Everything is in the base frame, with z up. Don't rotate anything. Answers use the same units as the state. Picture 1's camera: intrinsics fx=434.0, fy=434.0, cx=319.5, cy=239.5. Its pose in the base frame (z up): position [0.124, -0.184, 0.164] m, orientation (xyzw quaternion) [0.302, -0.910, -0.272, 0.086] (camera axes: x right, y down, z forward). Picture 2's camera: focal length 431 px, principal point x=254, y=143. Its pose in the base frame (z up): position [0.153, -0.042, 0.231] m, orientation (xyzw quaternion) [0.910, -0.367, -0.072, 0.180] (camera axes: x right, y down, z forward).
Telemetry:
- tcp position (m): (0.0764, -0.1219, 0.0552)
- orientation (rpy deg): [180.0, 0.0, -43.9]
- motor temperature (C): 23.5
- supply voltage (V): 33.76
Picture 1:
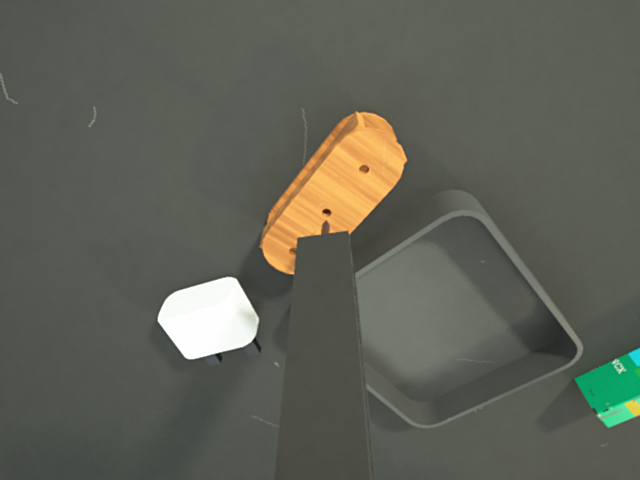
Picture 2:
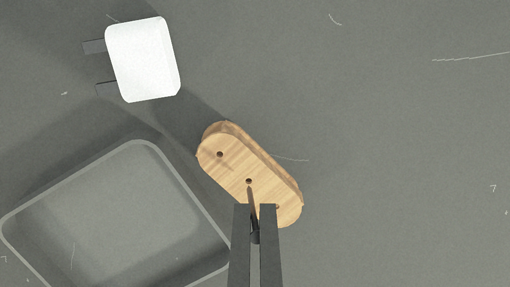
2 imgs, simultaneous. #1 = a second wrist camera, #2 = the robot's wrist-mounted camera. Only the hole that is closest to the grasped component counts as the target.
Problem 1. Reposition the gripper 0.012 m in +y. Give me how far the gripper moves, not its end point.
(0.0000, 0.0120, 0.0000)

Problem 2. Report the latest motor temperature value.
23.5 C

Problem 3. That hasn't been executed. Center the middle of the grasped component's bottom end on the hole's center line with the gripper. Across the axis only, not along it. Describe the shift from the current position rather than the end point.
(-0.0001, -0.0001, 0.0000)
